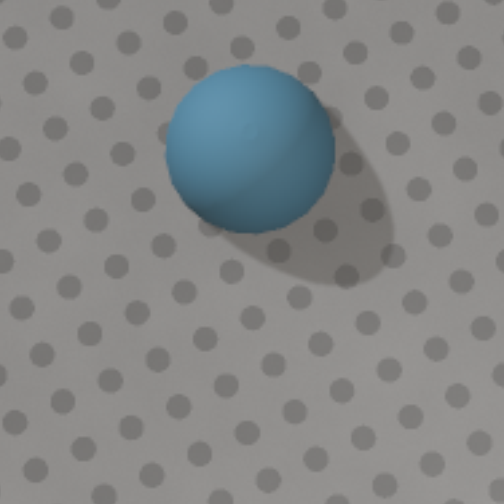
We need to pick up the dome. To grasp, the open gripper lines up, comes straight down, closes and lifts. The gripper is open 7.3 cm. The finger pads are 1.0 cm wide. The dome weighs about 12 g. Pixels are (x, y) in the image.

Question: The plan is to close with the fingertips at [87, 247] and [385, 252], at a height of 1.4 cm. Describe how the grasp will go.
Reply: The fingers miss it, and close on air.
